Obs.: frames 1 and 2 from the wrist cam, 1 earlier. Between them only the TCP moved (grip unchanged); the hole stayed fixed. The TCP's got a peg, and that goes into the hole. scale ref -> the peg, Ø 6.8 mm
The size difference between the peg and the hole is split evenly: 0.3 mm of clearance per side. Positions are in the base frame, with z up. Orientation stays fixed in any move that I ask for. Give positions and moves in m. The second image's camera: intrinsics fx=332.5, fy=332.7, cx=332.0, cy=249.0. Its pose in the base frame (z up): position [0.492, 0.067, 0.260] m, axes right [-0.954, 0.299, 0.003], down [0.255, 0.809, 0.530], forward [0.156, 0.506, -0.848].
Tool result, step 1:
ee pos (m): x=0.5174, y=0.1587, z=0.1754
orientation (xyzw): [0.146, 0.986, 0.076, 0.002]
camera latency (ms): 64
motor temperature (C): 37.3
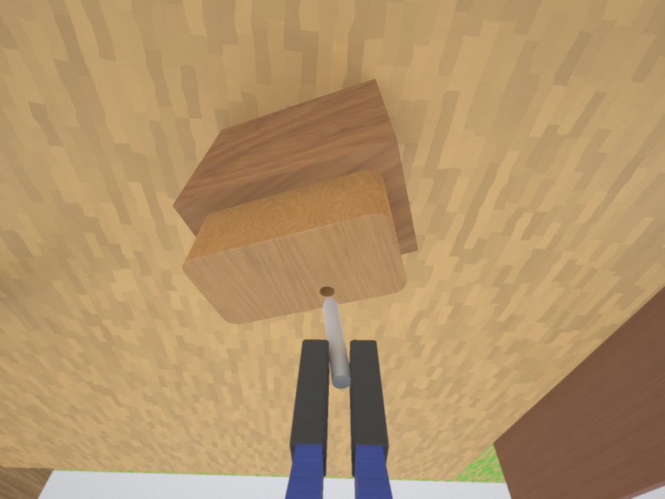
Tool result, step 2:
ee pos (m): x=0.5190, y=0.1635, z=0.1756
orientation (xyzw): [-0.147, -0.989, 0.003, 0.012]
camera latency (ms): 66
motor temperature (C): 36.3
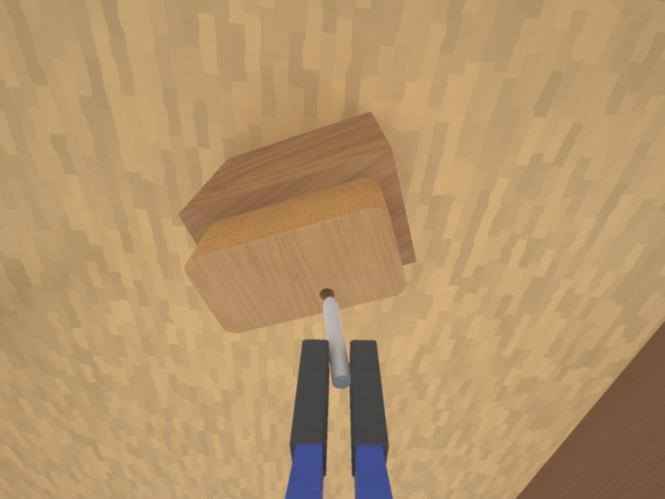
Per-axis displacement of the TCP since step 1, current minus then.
x=0.0016, y=0.0048, z=0.0002
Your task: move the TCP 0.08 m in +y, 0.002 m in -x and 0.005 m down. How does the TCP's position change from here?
x=-0.0020, y=0.0800, z=-0.0050
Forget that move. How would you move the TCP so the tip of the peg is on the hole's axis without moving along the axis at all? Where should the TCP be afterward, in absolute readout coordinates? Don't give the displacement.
x=0.5212, y=0.1663, z=0.1756
